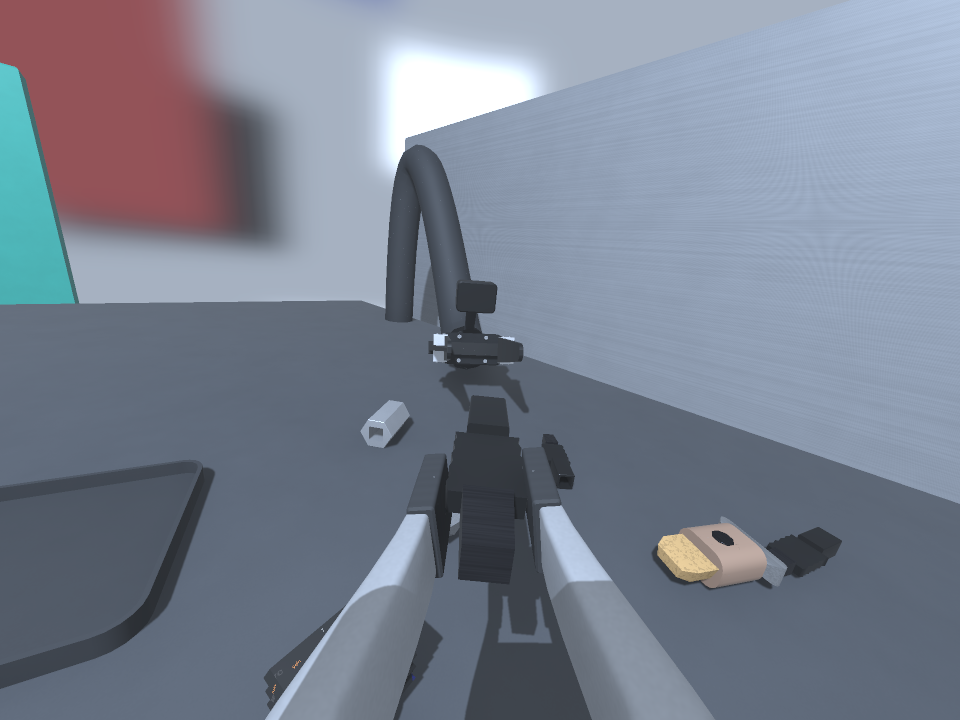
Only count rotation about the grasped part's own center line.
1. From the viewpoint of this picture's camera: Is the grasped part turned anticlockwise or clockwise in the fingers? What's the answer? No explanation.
Clockwise

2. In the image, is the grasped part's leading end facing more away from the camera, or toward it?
Away
